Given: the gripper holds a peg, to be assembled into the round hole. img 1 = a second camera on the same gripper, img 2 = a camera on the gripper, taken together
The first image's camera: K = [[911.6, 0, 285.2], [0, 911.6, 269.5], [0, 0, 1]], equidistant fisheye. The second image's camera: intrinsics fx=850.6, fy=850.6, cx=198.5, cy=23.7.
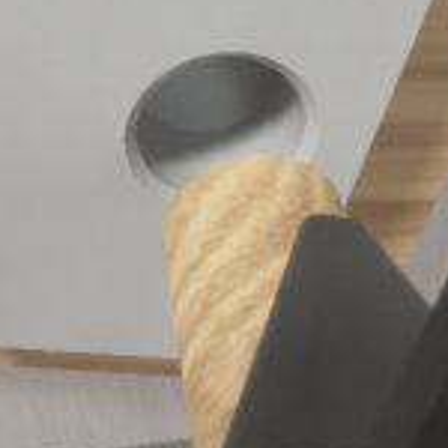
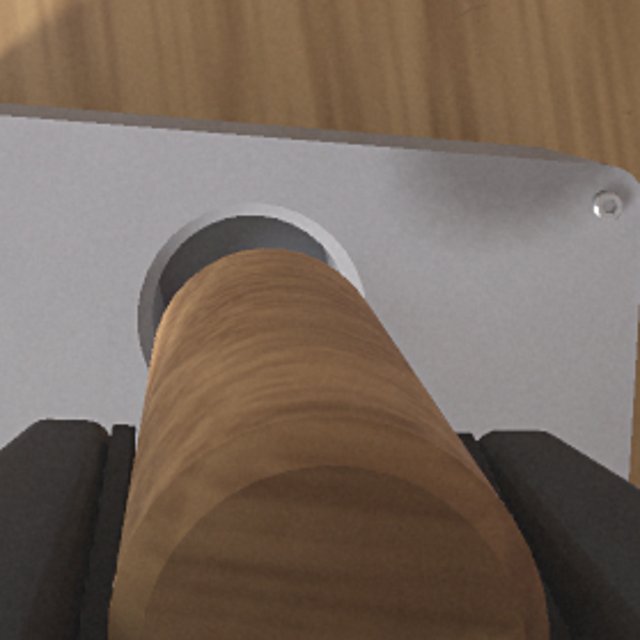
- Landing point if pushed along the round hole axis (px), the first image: (231, 141)
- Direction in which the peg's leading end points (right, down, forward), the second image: [0.00, 0.04, 1.00]
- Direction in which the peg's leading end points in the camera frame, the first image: [-0.19, -0.68, 0.70]
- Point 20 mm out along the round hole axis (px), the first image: (243, 217)
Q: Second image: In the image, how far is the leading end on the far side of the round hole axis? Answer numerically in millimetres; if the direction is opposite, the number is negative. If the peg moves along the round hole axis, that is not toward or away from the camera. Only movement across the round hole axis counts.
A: -1
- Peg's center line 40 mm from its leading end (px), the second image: (312, 569)
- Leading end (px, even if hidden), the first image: (251, 220)
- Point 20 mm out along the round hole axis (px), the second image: (262, 372)
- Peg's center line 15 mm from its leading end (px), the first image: (270, 292)
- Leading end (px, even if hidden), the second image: (267, 360)
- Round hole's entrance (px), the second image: (252, 319)
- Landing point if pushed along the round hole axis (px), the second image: (256, 309)
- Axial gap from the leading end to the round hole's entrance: 20 mm
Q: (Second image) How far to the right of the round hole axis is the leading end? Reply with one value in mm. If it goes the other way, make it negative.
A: 1
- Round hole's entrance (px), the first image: (223, 137)
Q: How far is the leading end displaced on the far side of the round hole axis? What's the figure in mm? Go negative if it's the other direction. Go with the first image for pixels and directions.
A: 1
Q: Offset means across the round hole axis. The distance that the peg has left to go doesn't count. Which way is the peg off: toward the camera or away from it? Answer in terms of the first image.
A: Away from the camera, 1 mm.
